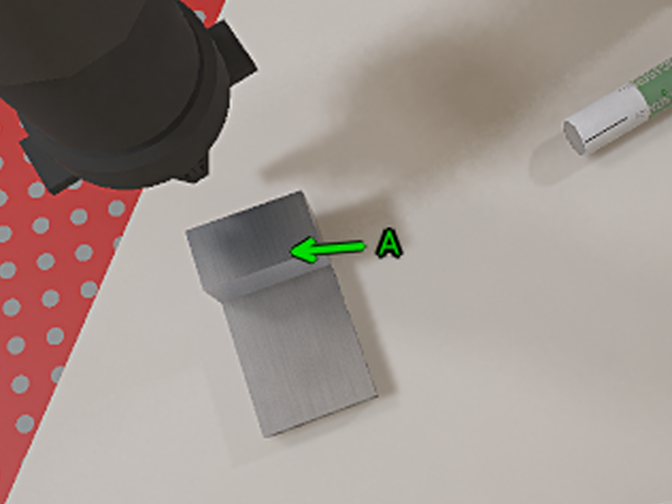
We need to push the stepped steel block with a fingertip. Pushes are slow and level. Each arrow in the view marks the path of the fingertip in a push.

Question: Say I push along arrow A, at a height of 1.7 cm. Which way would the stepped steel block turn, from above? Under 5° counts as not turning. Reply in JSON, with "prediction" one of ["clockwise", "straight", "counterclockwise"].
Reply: {"prediction": "counterclockwise"}
